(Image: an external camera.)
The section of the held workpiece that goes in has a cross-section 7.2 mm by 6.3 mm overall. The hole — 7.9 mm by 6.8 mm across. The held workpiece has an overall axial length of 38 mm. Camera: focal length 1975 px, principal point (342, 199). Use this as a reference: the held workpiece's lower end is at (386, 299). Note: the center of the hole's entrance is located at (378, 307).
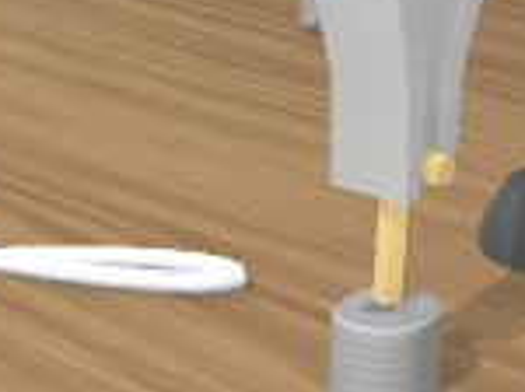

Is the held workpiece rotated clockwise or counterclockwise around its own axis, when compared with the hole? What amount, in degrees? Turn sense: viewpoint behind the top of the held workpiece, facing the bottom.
Unclear from this view: somewhere between 6 degrees clockwise and 45 degrees counterclockwise. A closer look or another angle would help.
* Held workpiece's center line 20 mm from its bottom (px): (392, 218)
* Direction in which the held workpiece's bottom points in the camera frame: [-0.06, 0.91, 0.41]
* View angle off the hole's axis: 67 degrees
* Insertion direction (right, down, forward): [-0.04, 0.94, 0.34]

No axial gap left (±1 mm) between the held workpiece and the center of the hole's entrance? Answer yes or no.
Yes
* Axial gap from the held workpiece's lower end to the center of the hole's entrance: 0.4 mm
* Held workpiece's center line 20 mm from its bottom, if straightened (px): (391, 215)
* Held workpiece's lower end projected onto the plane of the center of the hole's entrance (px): (386, 301)
